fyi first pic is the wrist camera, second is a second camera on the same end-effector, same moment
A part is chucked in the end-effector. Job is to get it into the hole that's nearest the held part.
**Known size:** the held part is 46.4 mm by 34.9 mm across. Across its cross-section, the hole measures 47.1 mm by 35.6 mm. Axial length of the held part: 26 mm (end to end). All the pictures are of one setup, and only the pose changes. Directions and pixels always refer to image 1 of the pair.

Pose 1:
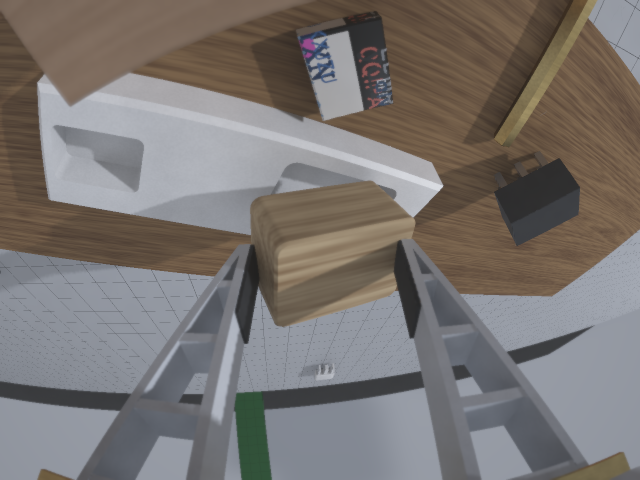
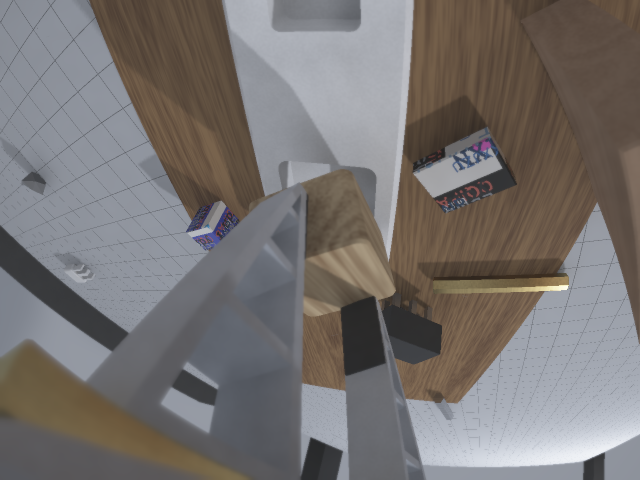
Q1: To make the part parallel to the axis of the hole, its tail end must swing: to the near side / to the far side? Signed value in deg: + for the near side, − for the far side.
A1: -12

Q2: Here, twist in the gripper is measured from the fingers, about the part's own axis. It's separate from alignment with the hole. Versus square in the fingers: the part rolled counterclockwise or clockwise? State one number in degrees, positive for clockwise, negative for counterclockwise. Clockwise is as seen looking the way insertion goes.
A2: 8

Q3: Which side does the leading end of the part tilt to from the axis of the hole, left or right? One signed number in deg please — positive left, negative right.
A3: 18

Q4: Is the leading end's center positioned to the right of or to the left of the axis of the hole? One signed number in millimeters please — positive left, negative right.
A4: 6.4

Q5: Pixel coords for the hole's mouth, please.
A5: (327, 207)

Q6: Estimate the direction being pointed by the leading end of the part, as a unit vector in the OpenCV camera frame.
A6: [-0.41, -0.58, 0.70]

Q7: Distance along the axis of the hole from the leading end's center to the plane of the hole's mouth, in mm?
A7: 12.4 mm

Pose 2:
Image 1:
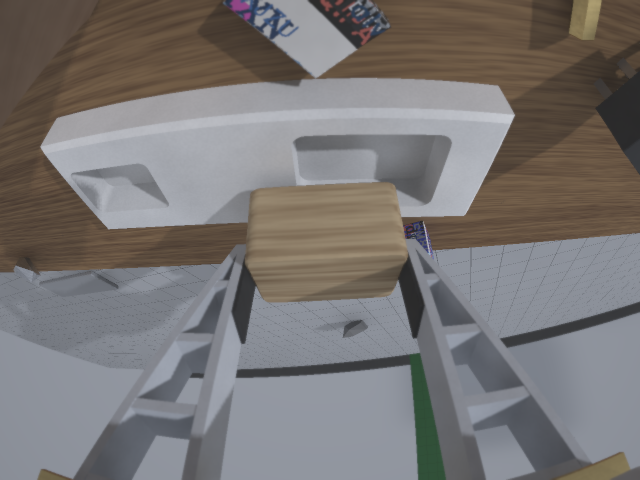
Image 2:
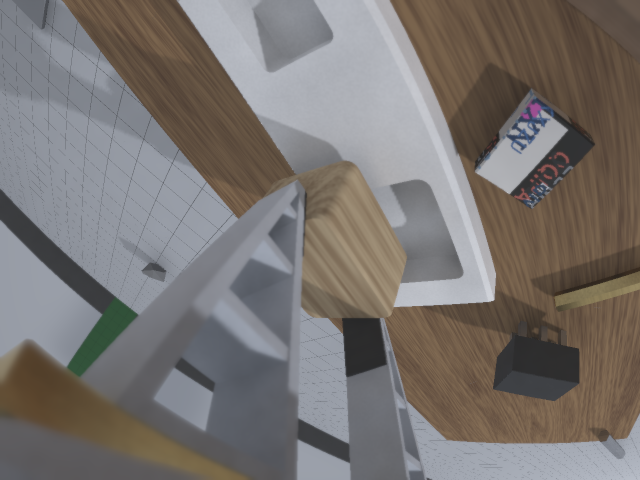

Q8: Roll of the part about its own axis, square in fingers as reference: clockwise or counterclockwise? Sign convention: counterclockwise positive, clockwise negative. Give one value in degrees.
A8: 0

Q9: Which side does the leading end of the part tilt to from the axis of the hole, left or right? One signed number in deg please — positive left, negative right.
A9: 1

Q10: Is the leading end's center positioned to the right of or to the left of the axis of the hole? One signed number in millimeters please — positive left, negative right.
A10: 16.3

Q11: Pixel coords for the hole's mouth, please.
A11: (370, 175)

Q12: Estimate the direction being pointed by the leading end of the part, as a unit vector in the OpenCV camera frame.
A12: [-0.04, -0.87, 0.50]

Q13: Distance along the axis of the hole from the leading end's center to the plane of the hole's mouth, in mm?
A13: 3.1 mm
